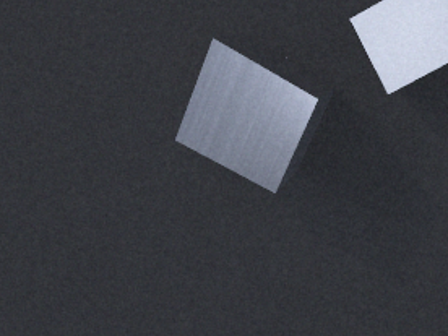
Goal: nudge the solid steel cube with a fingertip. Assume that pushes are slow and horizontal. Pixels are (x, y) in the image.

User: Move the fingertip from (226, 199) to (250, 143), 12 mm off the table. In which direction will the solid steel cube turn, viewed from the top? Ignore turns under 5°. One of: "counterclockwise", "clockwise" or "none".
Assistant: none
